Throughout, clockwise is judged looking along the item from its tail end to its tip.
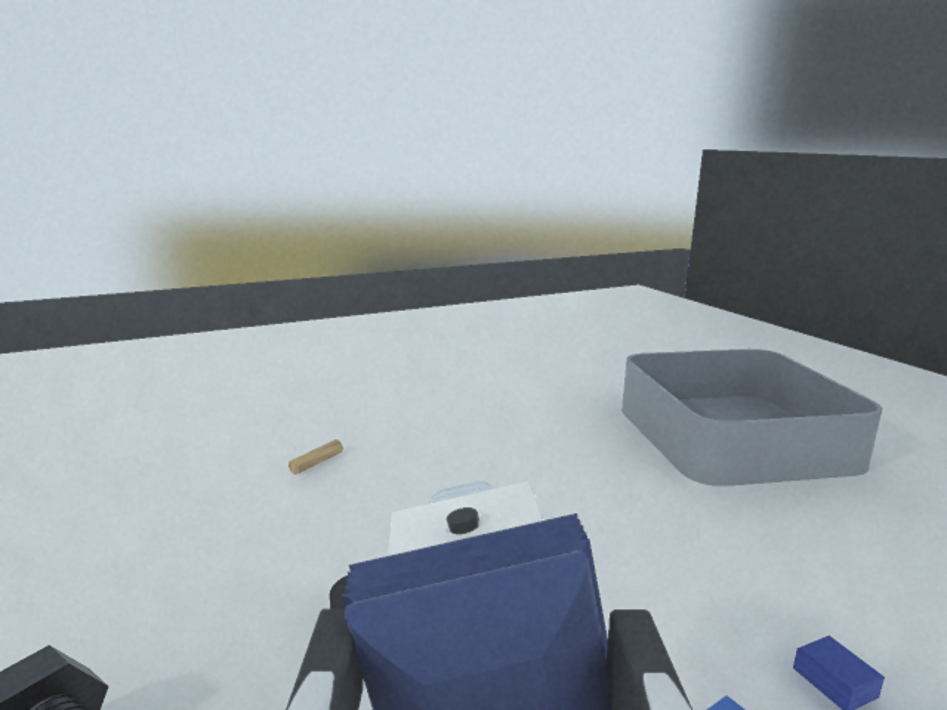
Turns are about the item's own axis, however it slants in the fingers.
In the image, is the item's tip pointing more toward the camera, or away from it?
away

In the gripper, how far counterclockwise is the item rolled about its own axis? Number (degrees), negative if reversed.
+12

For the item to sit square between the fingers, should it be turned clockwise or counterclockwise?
clockwise
